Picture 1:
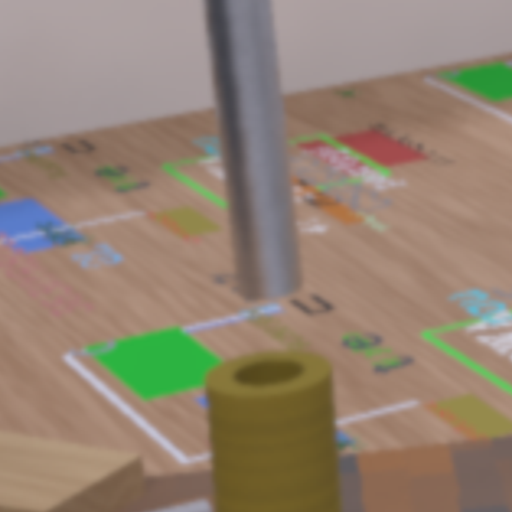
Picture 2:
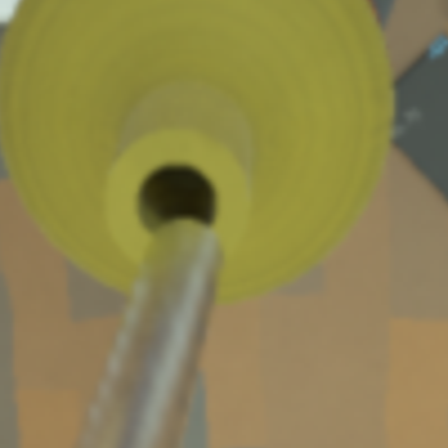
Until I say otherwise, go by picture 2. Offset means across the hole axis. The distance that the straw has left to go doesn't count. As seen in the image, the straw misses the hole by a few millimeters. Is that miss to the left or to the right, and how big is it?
To the right, 1 mm
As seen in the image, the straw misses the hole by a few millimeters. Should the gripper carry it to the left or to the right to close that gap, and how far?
To the left, 1 mm
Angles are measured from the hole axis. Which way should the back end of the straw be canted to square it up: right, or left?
It should be canted right.
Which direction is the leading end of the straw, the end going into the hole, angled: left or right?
right
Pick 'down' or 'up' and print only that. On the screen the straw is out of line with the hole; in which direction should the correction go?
up
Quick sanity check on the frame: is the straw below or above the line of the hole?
Below
